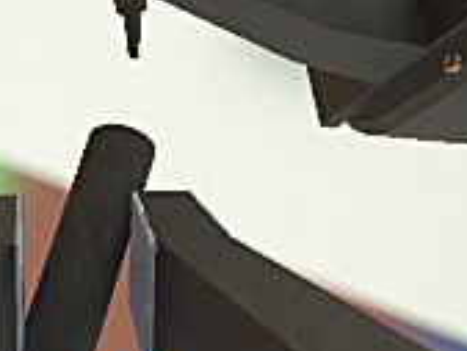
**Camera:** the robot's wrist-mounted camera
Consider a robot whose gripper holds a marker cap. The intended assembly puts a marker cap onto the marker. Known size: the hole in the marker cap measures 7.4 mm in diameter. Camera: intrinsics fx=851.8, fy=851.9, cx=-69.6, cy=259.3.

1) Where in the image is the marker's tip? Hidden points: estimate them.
[134, 56]

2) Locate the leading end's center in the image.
[122, 142]

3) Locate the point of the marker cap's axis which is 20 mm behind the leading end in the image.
[87, 252]

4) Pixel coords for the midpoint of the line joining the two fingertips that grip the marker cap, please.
[76, 248]

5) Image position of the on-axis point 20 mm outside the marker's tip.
[141, 163]

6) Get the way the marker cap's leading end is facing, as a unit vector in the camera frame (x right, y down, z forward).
[0.35, -0.88, 0.34]

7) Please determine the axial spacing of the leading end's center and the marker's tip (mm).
17.3

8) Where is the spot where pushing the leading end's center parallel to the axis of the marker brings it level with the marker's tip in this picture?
[117, 50]

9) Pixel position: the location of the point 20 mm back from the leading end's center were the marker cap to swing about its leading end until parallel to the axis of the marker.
[129, 260]

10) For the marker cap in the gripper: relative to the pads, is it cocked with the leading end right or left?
Right

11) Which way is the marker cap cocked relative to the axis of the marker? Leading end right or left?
Right

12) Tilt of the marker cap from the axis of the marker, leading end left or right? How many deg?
17.8 degrees right

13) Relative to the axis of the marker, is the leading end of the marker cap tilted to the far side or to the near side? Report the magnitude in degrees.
5.6 degrees to the far side

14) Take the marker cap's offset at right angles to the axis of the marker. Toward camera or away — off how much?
2.5 mm toward the camera.

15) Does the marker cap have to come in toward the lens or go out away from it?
out

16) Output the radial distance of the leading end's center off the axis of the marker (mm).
3.6
